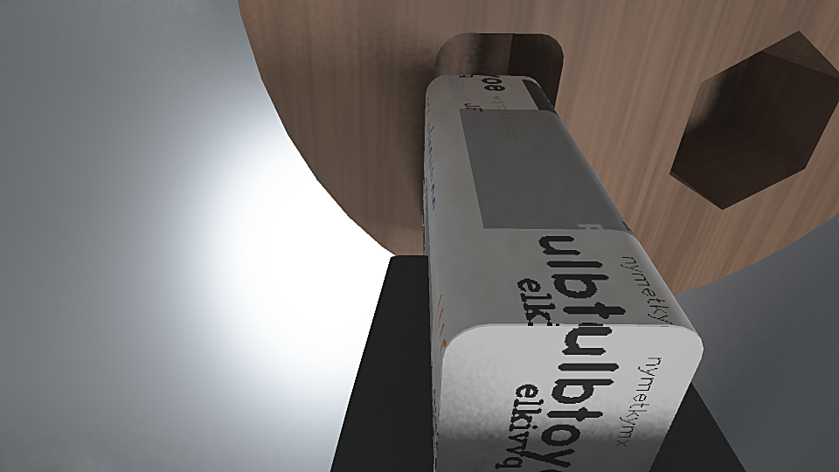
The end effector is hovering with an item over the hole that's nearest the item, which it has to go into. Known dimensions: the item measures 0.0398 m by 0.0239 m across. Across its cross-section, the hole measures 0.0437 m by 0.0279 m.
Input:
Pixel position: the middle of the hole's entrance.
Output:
(491, 135)
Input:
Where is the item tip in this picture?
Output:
(477, 164)
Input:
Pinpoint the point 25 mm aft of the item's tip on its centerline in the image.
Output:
(491, 224)
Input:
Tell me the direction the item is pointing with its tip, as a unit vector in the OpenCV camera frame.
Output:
[-0.01, -0.56, 0.83]
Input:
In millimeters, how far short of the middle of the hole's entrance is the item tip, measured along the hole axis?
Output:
3.3 mm
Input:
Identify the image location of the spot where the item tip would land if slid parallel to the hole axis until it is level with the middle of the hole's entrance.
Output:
(473, 158)
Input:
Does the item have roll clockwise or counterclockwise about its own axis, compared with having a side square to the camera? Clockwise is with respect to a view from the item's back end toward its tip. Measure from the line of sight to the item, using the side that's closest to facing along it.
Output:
Clockwise
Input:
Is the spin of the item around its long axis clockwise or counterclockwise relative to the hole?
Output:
Counterclockwise
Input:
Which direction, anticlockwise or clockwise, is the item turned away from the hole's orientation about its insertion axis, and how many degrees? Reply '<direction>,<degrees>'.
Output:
anticlockwise,2
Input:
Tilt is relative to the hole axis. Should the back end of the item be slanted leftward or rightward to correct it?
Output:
It should be slanted rightward.
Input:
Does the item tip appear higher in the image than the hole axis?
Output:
No
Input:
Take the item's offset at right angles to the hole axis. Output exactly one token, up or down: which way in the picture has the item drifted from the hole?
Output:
down
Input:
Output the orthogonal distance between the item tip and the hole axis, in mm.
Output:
6.5
